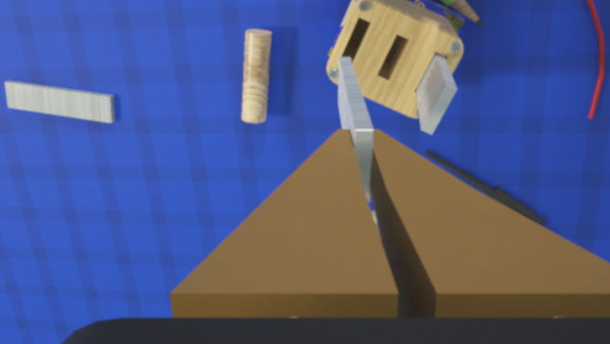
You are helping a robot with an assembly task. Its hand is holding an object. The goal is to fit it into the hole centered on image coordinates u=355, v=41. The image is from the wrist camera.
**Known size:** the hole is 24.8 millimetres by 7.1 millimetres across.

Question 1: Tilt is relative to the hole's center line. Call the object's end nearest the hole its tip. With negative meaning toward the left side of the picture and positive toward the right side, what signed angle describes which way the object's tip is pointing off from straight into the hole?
-9°
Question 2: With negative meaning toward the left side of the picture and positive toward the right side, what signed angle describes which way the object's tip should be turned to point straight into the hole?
+9°
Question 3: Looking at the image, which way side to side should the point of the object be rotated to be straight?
Right
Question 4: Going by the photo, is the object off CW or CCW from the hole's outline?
It's off 23° CCW.
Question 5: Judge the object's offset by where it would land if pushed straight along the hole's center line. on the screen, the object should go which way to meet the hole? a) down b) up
b
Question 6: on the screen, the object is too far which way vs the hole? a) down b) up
a
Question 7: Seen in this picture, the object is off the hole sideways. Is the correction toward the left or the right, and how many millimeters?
Toward the right, 2.0 mm
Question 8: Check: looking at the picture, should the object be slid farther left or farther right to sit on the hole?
Farther right
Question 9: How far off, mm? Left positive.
2.0 mm
